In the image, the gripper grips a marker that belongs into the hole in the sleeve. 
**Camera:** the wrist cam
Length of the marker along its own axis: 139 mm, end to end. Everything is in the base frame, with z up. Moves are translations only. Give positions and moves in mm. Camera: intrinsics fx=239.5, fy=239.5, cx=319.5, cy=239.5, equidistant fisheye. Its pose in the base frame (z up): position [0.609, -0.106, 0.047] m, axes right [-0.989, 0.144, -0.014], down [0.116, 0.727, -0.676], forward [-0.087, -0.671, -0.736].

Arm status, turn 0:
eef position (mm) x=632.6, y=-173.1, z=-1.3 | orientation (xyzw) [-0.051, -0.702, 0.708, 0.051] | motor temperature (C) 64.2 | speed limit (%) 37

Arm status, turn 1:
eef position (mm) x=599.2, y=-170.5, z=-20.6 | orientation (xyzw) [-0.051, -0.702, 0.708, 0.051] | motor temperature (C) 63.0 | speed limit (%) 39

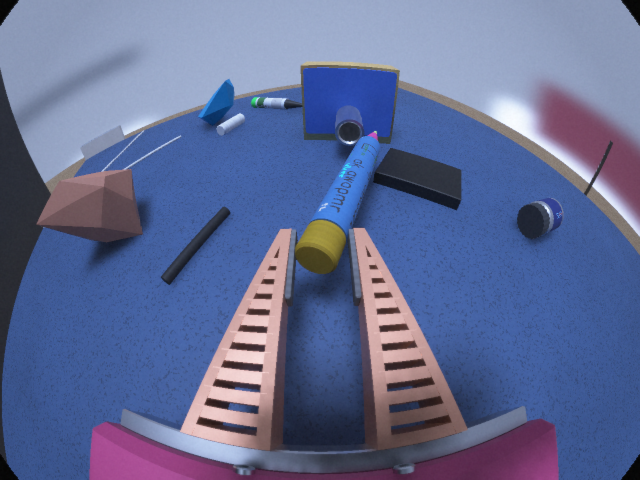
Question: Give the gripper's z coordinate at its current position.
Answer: -20.6 mm
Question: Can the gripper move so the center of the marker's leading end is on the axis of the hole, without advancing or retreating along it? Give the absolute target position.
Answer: x=619.5, y=-175.1, z=-23.7
